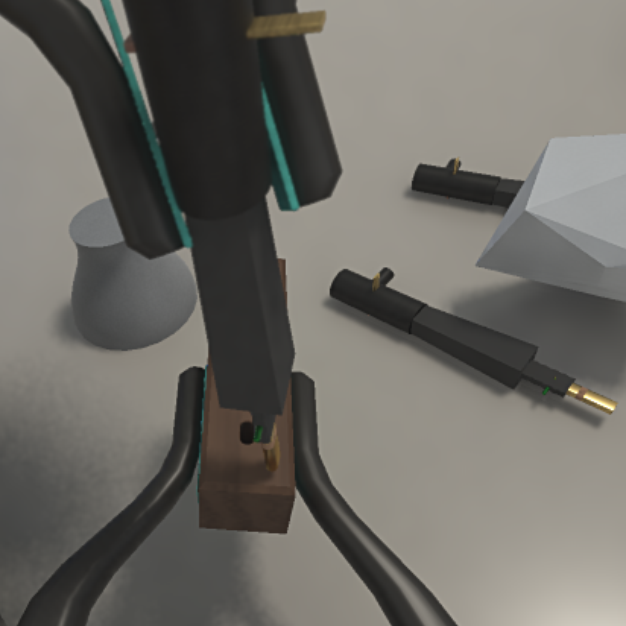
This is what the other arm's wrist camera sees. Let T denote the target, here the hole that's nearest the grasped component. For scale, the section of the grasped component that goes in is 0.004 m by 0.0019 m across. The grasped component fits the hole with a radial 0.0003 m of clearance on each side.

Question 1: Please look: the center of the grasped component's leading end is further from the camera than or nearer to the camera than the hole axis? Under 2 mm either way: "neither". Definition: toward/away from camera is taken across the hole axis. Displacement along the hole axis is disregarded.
Nearer
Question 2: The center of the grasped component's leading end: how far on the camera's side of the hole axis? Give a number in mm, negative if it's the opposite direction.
5.8
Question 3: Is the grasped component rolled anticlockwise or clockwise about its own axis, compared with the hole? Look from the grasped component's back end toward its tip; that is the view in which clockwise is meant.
Clockwise
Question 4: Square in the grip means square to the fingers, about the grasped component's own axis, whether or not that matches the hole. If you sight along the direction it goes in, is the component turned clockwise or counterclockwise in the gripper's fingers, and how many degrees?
Clockwise, 29 degrees
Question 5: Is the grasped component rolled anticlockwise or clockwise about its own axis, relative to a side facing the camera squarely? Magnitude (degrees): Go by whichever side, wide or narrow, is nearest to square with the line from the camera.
20 deg clockwise
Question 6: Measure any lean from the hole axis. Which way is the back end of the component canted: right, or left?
It's canted left.
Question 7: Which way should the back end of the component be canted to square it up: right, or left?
It should be canted right.
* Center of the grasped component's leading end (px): x=273, y=461
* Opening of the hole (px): x=247, y=432
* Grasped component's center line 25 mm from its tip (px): x=255, y=363
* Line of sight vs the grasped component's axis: 30 deg
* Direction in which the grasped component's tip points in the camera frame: [0.21, 0.68, 0.71]
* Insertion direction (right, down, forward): [0.04, 0.67, 0.74]
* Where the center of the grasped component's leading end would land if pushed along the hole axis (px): x=272, y=467
